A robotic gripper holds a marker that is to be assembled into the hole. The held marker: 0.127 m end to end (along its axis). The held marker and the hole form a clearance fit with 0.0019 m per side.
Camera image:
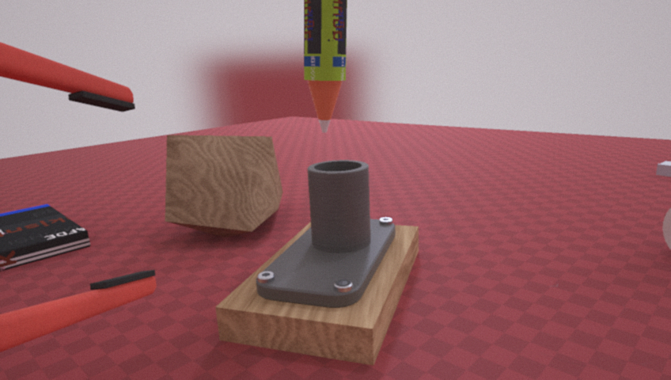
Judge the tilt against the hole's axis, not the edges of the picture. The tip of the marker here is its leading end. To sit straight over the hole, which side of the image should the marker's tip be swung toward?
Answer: Right

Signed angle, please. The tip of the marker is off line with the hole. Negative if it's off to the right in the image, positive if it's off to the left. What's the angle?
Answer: 4°

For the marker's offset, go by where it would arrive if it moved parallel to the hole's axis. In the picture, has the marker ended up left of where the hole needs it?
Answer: Yes

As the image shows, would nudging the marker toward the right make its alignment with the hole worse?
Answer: No

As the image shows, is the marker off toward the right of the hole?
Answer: No
